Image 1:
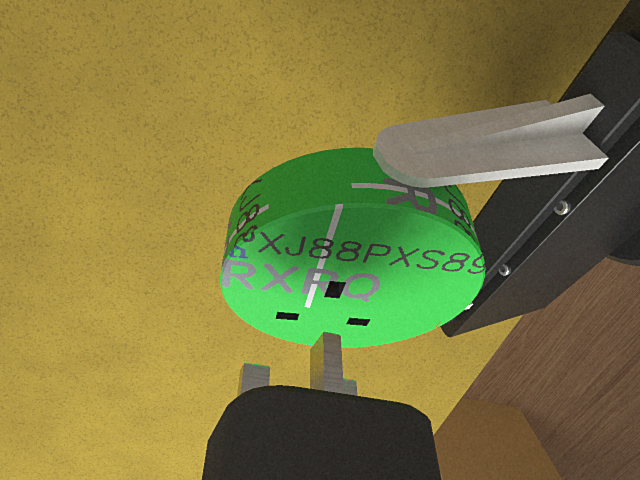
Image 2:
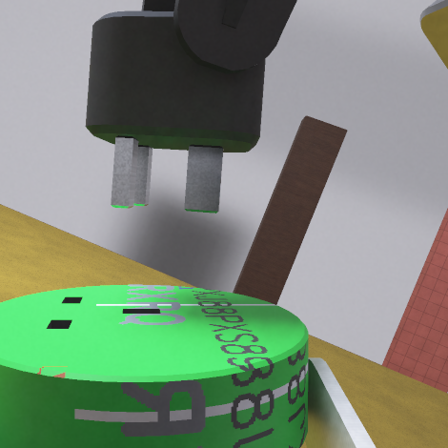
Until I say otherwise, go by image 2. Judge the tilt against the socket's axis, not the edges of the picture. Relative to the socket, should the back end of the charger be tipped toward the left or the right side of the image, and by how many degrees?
Toward the left side, 4 degrees

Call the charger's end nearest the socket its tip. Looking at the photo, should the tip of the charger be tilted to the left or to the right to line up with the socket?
To the right.

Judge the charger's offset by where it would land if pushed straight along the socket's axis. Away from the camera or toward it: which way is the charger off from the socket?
away

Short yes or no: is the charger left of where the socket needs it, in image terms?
No
